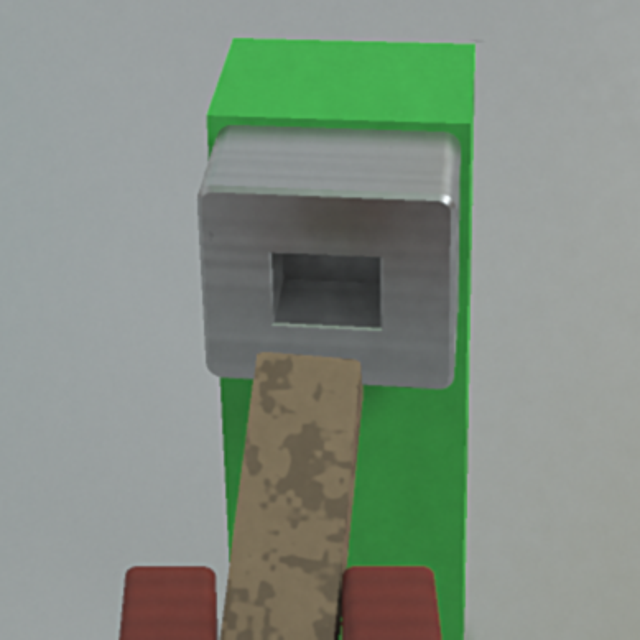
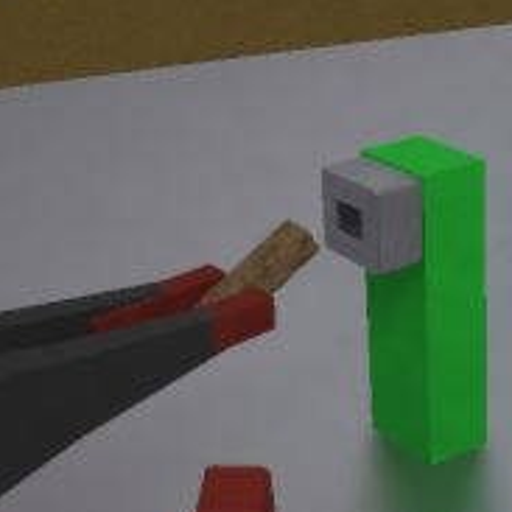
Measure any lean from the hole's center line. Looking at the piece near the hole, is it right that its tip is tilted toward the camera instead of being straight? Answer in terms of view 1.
Yes

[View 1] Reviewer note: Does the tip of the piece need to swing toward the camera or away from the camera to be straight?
The tip needs to swing 31° away from the camera.
